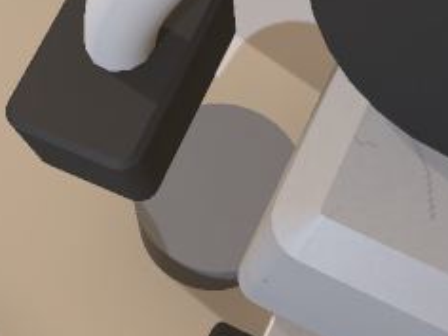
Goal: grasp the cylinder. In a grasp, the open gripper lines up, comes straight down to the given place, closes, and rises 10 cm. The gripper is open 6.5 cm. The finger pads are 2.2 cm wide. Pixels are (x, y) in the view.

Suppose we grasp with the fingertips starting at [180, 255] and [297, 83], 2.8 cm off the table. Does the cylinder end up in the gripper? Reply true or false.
false
